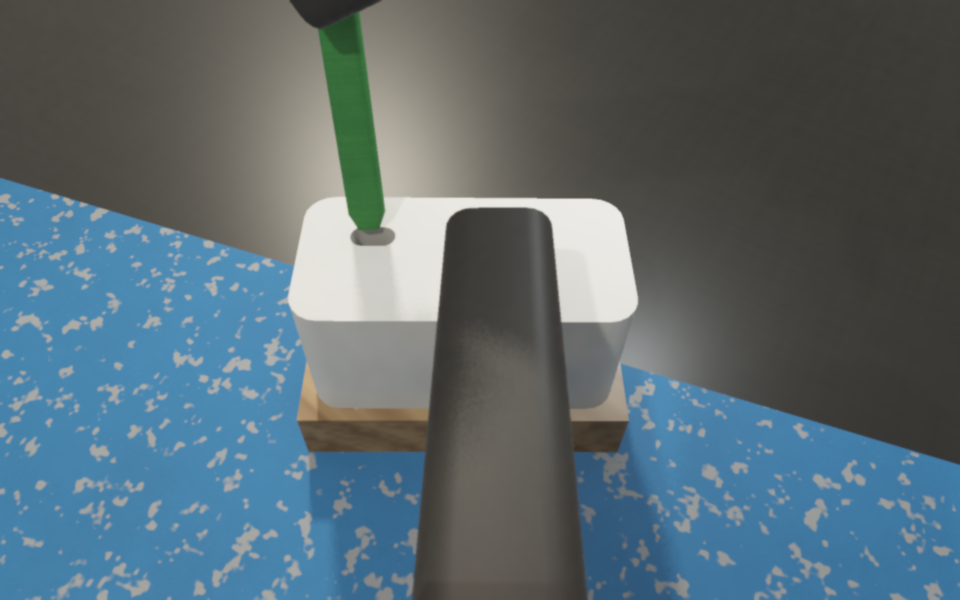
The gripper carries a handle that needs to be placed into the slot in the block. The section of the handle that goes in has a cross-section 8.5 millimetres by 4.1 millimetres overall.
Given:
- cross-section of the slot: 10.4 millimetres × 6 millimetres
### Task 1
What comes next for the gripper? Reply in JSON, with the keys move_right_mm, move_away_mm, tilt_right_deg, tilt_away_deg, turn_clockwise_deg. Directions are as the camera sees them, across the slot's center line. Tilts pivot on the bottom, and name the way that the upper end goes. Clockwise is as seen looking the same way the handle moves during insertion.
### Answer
{"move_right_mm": 0.6, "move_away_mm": -2.3, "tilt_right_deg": 0, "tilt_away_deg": -18, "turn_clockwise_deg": 4}
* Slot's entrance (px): (372, 236)
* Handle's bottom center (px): (369, 227)
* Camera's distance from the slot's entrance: 16.7 cm
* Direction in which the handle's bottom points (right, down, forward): [0.04, 0.83, 0.56]
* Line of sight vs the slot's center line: 44°
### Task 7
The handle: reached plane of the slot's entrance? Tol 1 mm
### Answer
Yes
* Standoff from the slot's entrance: 0.6 mm
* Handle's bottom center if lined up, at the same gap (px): (372, 234)
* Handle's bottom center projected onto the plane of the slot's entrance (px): (369, 229)
